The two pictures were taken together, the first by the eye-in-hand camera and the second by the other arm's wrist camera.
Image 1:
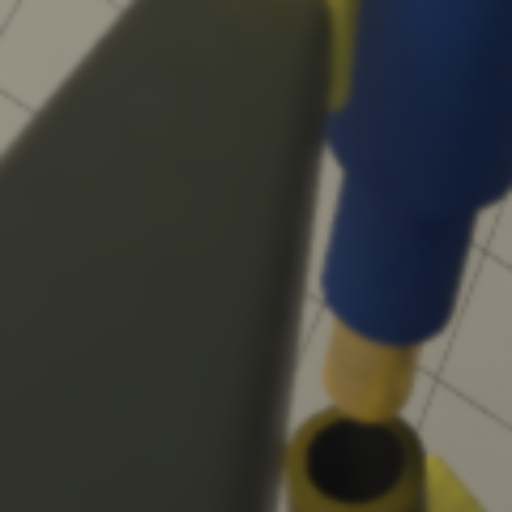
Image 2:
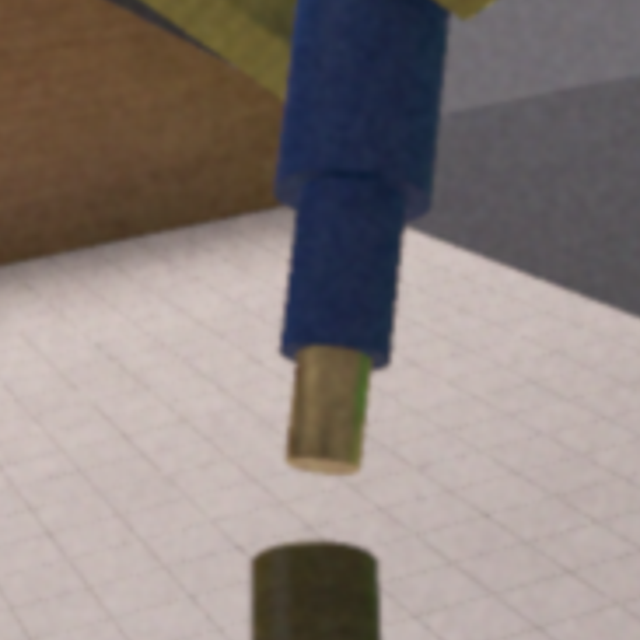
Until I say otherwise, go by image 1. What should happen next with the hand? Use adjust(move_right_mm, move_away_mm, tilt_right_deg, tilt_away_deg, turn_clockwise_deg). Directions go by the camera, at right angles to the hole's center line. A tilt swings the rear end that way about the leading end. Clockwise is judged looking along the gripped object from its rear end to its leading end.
adjust(-1.3, 0.0, -12, 1, 0)
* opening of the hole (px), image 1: x=354, y=459
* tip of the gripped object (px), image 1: x=366, y=384
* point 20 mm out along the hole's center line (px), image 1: x=340, y=266
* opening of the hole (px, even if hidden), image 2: x=314, y=559
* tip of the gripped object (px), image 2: x=322, y=467
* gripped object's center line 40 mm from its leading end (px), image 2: x=369, y=44
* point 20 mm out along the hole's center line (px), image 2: x=310, y=346
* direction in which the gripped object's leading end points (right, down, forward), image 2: [-0.13, 0.96, -0.24]
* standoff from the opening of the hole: 8.0 mm
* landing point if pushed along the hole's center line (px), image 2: x=324, y=555
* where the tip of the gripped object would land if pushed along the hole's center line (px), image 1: x=371, y=459
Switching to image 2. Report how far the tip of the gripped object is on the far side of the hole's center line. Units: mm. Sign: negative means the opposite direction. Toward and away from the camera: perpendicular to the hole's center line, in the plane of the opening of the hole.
-1.0
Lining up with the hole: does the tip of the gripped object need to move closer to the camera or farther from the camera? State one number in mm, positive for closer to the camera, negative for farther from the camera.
-1.0
